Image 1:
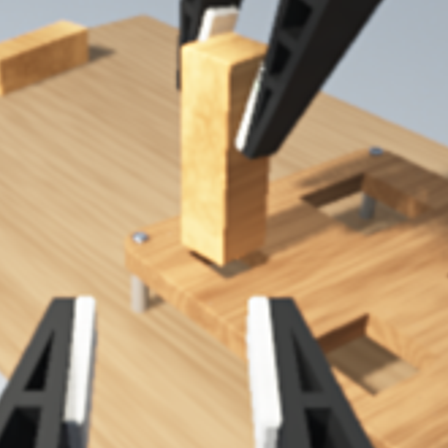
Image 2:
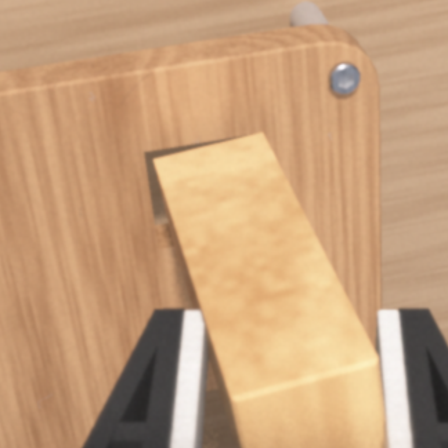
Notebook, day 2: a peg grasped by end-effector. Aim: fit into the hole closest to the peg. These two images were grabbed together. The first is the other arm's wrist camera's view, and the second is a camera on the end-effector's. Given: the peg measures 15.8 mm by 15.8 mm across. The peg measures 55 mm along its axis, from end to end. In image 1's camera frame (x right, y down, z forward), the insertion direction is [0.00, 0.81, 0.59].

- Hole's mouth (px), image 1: (230, 256)
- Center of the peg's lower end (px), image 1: (222, 244)
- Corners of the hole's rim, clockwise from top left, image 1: (187, 252), (234, 234), (274, 260), (226, 280)
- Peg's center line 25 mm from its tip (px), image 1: (225, 160)
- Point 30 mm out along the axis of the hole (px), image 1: (236, 156)
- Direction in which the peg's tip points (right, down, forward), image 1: [0.02, 0.81, 0.58]
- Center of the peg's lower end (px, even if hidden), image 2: (217, 192)
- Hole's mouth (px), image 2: (207, 192)
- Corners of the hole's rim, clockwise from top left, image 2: (143, 152), (257, 133), (265, 230), (158, 249)
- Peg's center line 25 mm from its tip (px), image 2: (255, 285)
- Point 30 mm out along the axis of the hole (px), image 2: (246, 307)
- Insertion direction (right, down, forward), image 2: [-0.20, -0.58, 0.79]
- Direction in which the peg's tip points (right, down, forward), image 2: [-0.22, -0.57, 0.79]
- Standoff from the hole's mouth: 3.9 mm
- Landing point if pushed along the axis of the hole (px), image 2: (212, 179)
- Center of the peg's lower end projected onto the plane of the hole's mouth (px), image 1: (222, 257)
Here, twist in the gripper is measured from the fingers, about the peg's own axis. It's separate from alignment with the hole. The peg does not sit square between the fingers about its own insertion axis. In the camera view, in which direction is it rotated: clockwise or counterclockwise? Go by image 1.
Counterclockwise
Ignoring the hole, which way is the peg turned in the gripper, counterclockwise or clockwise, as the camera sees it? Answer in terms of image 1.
It's turned counterclockwise in the gripper.
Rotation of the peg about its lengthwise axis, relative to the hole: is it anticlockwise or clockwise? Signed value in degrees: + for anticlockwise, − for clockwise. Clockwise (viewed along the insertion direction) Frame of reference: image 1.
4.6
